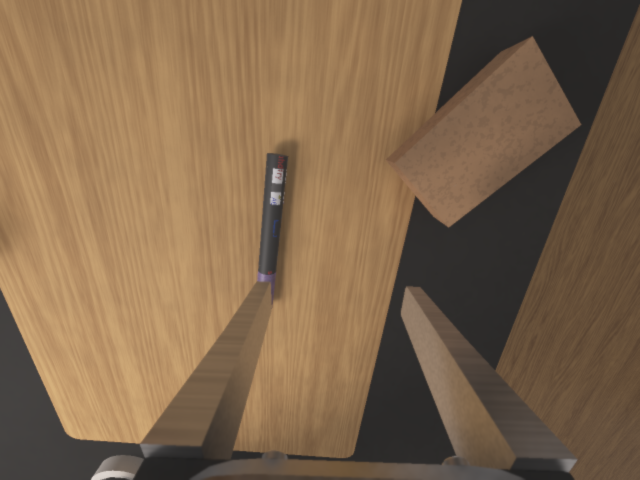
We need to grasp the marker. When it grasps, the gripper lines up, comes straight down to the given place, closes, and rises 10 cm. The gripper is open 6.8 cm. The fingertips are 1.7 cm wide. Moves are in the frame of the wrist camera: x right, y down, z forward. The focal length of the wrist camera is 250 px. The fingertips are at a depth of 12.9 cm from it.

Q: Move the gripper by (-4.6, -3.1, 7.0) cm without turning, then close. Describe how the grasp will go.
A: The fingers miss it, and close on air.
